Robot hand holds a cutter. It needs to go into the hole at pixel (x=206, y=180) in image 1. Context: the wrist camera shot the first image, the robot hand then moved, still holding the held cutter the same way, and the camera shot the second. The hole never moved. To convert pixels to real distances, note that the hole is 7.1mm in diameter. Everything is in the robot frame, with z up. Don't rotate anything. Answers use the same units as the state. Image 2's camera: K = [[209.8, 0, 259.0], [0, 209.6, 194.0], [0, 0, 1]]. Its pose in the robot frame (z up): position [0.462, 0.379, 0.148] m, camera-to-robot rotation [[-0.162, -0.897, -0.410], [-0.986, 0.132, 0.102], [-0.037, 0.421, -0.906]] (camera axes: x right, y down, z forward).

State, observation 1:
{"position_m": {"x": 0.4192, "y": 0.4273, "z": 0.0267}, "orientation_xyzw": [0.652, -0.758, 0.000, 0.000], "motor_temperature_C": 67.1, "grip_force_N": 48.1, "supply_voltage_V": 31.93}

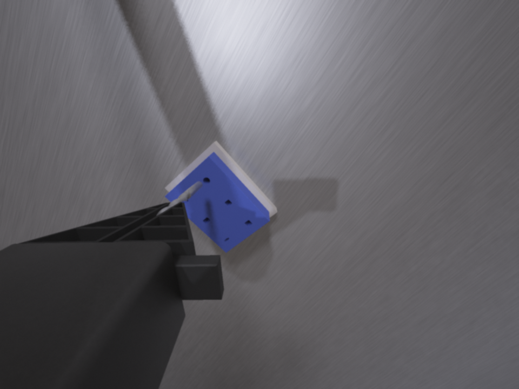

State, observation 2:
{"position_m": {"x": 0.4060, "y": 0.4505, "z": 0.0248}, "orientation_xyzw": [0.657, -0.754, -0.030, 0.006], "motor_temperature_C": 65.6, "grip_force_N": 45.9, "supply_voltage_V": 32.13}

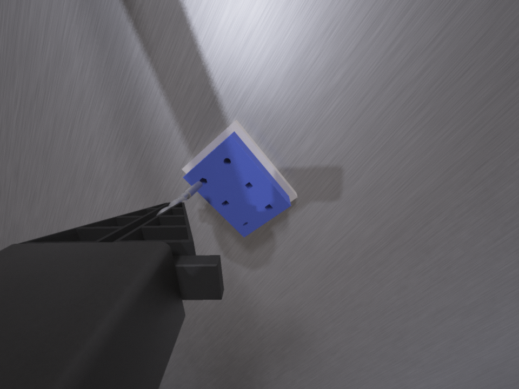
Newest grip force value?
45.9 N
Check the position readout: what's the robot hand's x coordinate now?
0.4060 m
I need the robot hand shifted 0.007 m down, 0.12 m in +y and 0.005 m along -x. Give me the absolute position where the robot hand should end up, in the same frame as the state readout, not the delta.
{"x": 0.4010, "y": 0.5705, "z": 0.0178}
